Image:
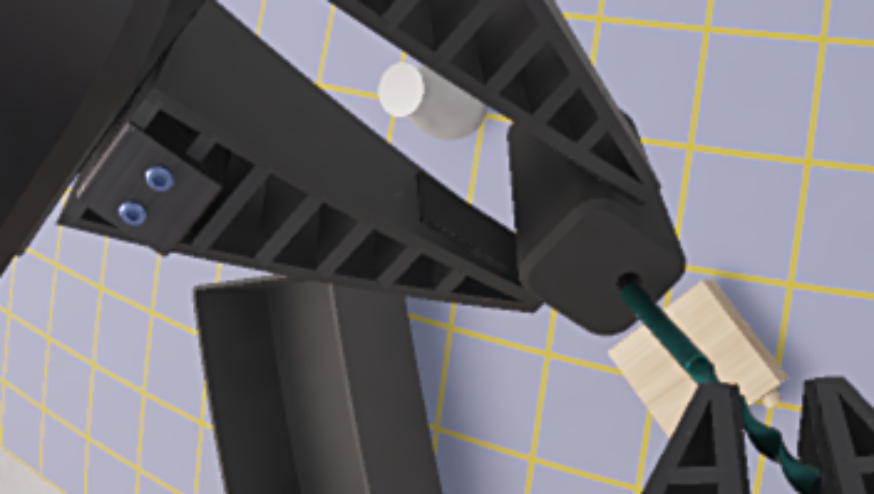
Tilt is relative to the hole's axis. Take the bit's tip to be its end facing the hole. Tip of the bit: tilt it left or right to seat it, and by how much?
Right by 13.9°
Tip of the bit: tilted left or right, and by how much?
Left by 13.9°
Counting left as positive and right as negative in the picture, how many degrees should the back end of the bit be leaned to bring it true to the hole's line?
13.9°
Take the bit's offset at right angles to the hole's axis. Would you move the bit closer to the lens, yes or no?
Yes
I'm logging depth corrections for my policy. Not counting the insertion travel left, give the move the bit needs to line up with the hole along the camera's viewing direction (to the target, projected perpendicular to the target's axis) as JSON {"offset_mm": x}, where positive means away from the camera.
{"offset_mm": -1.4}
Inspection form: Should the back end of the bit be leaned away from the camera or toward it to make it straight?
The back end should be leaned 5.1° away from the camera.
